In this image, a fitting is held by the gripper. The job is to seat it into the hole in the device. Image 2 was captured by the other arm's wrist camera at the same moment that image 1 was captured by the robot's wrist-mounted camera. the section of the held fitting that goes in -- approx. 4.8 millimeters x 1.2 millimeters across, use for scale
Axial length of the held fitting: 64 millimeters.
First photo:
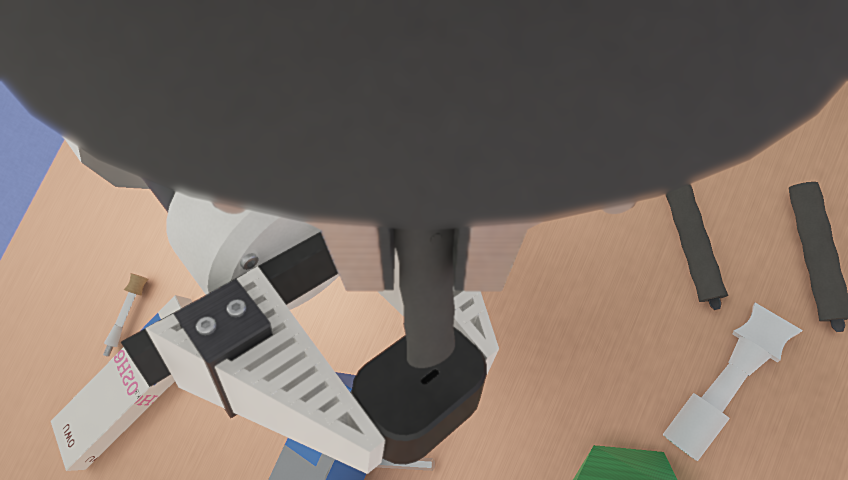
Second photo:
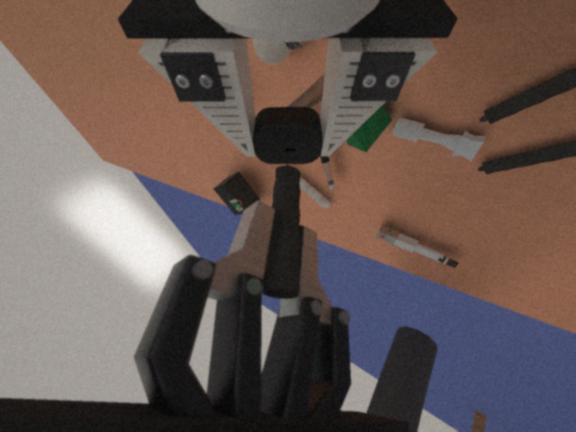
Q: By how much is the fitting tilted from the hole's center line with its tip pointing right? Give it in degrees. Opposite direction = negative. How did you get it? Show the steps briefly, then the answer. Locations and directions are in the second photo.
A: Tip at (288, 165)
50 mm back along its center line: (282, 254)
If it were straight, that would be at (288, 260)
The difference has a component of 5.6 px left
At about 2.81 px/mm, that's 5.6 / 2.81 = 2.0 mm
Its tail end leans asin(2.0 / 50) = 2° that way, so its tip points right
Answer: 2
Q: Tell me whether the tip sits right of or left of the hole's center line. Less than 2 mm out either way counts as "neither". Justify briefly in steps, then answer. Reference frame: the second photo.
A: Tip at (288, 165), hole at (290, 150)
Gap along the axis ≈ 10.0 mm
Pushed straight in, it lands at (288, 152)
Its miss has a component of 2.3 px left
Scale that way ≈ 1.98 px/mm
Offset = 2.3 / 1.98 = 1.2 mm
Answer: neither
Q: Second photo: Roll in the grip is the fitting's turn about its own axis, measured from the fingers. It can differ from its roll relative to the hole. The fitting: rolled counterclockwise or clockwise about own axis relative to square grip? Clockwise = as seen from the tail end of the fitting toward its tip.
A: Counterclockwise
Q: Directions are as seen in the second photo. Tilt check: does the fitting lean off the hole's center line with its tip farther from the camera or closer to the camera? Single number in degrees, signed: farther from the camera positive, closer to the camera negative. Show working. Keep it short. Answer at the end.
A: If it were straight, the fitting would be seen about 42° from end-on
It's seen about 38° from end-on
Its tail end leans 42 - 38 = 4° closer to the camera, so its tip points farther from the camera
Answer: 4
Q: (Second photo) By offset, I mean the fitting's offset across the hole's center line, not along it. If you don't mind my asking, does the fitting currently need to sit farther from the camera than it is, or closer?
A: closer
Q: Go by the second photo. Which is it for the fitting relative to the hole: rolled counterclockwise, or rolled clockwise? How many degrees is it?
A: 11° clockwise
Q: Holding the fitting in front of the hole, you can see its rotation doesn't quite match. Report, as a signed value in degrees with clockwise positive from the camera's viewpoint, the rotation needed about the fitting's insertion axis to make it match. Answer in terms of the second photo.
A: -11 degrees
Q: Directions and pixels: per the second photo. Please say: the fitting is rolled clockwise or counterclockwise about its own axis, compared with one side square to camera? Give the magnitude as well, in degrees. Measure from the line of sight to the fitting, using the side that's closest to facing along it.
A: Can't tell exactly from this view: probably between 19° clockwise and 12° counterclockwise. I'd look again from closer, or from another side.
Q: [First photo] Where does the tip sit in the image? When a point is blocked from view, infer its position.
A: (431, 362)
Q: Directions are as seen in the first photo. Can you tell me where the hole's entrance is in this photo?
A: (430, 376)
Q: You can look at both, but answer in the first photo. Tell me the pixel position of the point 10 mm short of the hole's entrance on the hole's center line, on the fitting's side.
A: (432, 356)
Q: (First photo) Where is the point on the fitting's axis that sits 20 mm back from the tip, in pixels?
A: (429, 311)
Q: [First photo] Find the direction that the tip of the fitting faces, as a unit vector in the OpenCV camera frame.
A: [0.04, 0.69, 0.72]
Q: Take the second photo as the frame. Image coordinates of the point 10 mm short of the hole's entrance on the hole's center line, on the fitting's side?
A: (290, 163)
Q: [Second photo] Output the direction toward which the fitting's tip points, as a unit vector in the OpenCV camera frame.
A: [0.04, -0.76, 0.65]
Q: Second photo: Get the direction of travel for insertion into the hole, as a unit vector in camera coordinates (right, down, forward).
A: [0.00, -0.81, 0.59]
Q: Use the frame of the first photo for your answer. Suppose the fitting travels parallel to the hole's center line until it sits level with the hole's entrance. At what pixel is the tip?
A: (429, 382)
